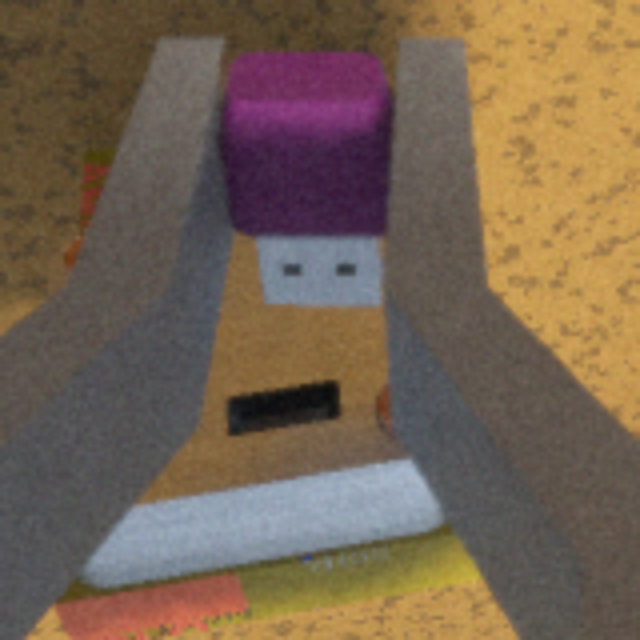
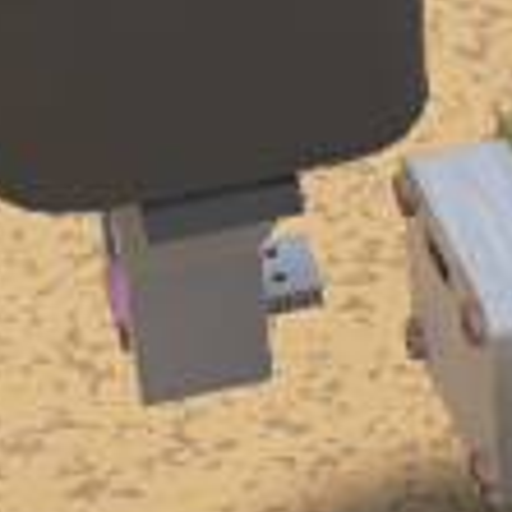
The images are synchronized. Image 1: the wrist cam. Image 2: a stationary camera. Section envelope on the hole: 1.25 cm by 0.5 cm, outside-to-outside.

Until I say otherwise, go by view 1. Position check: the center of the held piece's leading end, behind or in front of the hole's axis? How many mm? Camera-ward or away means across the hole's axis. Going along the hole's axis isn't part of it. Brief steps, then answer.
View 1: tip at (324, 289), hole at (283, 407)
View 2: tip at (314, 267), hole at (437, 258)
Let g be the gap along the axis, d the offset away from view 1's camera, and s the offset to the right in view 1
s ≈ 6.8 mm
In view 1 it looks 10.1 mm out along the axis: 0.56 g + 0.83 d - 0.03 s = 10.1
In view 2 it looks 17.8 mm out along the axis: 0.98 g + 0.1 d + 0.17 s = 17.8
Solving: g = 16.9 mm, d = 1.0 mm
=> behind, 1.0 mm
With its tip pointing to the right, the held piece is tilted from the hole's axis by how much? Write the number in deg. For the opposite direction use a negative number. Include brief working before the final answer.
Tip at (324, 289)
20 mm back along its center line: (311, 151)
If it were straight, that would be at (300, 157)
The difference has a component of 12.5 px to the right
At about 10.68 px/mm, that's 12.5 / 10.68 = 1.2 mm
Its tail end leans asin(1.2 / 20) = 3° that way, so its tip points to the left
=> -3
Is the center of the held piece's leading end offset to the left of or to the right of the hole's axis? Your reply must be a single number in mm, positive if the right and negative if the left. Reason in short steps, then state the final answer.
Tip at (324, 289), hole at (283, 407)
Gap along the axis ≈ 16.9 mm
Pushed straight in, it lands at (342, 383)
Its miss has a component of 62.6 px to the right
Scale that way ≈ 9.18 px/mm
Offset = 62.6 / 9.18 = 6.8 mm
=> 6.8
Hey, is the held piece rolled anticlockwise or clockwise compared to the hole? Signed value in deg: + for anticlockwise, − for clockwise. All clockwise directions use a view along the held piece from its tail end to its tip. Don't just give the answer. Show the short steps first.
Across its tip, its midline runs from (266, 288) to (382, 289)
Matched to the hole, that would run from (266, 296) to (382, 281)
So it's rolled about 9° clockwise
=> -9
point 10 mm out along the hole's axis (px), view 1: (270, 353)
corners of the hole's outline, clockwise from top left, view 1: (226, 397), (338, 378), (342, 417), (227, 437)
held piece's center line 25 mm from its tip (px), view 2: (143, 302)
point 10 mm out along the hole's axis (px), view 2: (371, 272)
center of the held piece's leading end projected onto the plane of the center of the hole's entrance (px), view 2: (425, 243)
